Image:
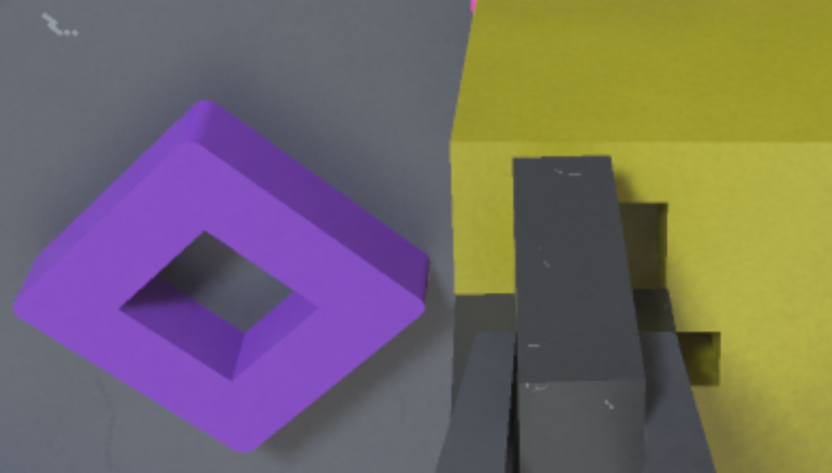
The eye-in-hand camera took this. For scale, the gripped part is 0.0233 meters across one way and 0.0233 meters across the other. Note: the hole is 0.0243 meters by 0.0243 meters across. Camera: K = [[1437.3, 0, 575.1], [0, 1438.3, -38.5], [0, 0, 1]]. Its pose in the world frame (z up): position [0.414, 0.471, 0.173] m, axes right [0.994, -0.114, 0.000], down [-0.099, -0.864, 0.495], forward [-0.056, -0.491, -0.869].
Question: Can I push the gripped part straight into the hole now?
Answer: No. Tilt the gripped part's back end 3° left and 2° to the near side, pivoting on its tip. Move the gripped part 5.9 mm right and 9.2 mm to the far side. Then guide it straight in.
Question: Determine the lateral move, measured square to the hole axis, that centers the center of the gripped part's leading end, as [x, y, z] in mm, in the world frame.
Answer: [5.0, -9.6, 1.6]
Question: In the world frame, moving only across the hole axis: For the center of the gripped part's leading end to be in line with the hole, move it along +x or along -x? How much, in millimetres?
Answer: +x, 5.0 mm
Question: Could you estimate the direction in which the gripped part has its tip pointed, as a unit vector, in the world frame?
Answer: [-0.07, -0.13, -0.99]
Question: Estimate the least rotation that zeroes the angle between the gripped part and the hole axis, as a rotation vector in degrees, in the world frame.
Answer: [-2, -3, 1]
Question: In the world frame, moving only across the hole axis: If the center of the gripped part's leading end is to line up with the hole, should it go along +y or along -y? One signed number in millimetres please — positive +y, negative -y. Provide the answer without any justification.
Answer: -9.6
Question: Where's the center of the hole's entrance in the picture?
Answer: (616, 296)
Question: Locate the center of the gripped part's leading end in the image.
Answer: (562, 250)
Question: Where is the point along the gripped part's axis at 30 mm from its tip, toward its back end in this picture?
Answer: (577, 439)
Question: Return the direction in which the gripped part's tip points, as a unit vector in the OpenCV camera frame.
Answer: [-0.05, -0.37, 0.93]
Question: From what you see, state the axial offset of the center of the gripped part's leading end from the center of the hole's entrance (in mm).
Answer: 5.3 mm
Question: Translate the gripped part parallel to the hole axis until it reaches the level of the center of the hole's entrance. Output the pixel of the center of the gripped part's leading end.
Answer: (562, 225)
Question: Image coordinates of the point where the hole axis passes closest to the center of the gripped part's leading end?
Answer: (617, 323)
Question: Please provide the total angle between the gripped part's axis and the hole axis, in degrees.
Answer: 4°
